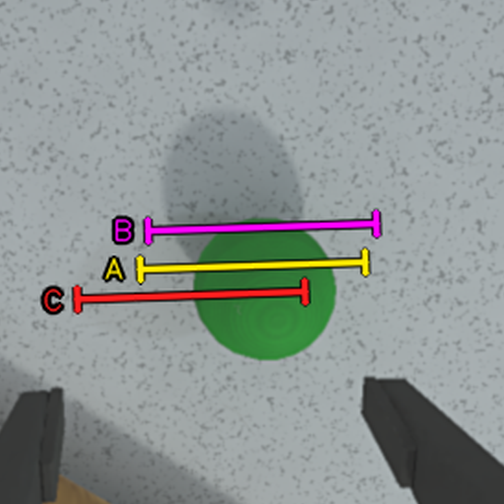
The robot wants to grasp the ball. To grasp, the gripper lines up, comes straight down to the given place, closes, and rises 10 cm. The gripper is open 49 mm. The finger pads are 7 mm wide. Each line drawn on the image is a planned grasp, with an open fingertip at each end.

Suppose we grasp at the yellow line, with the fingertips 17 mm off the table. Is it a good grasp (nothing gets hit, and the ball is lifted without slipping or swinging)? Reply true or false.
true
